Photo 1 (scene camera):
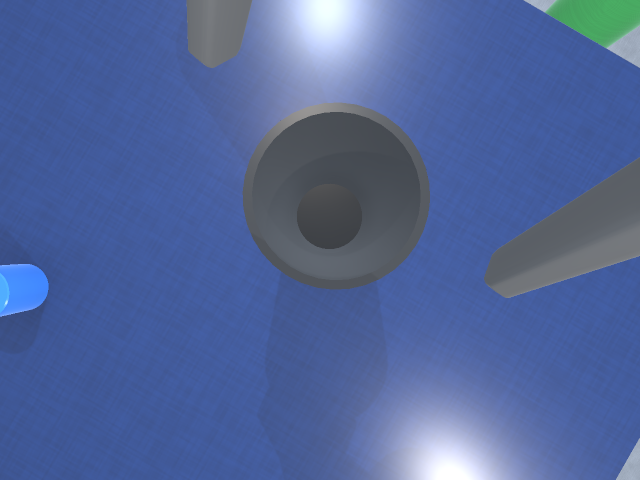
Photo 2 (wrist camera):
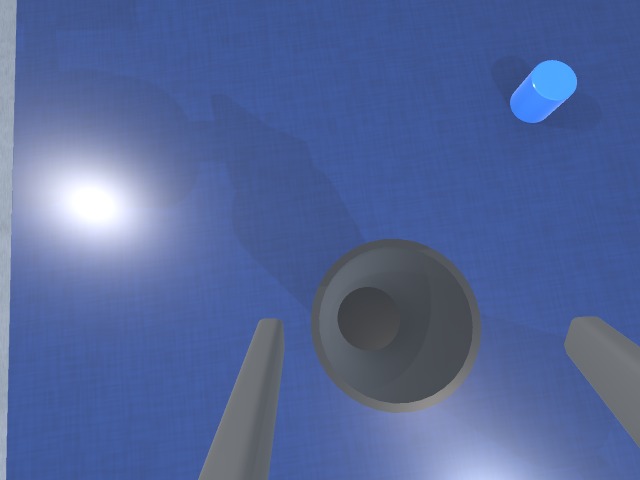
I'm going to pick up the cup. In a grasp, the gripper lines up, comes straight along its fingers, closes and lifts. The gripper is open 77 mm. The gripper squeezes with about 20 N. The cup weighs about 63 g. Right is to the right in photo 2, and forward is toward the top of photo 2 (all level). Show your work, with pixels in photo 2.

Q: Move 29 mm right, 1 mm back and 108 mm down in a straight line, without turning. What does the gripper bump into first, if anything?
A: Path of the gripper's tip: (424, 333) to (426, 325)
Height above the table: 154 mm to 46 mm
After 50 mm, a finger hits the cup at (320, 339).
Answer: The cup
